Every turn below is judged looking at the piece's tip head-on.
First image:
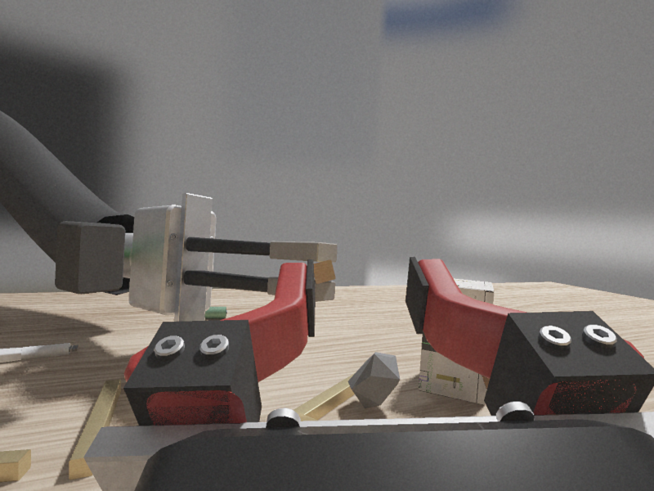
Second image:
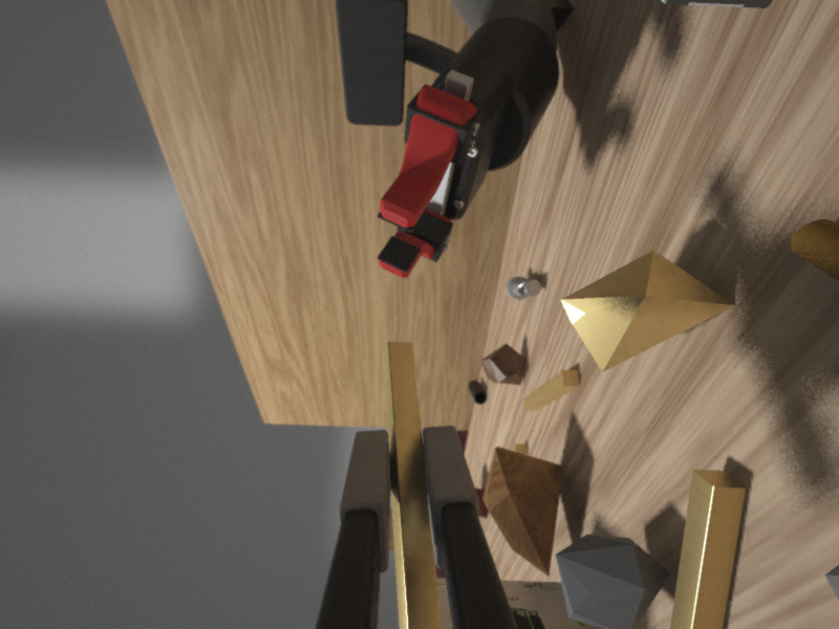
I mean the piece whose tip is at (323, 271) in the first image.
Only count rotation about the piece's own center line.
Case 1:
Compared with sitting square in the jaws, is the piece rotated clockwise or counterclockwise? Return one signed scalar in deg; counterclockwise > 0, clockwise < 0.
17
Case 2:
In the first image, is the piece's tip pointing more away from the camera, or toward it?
toward
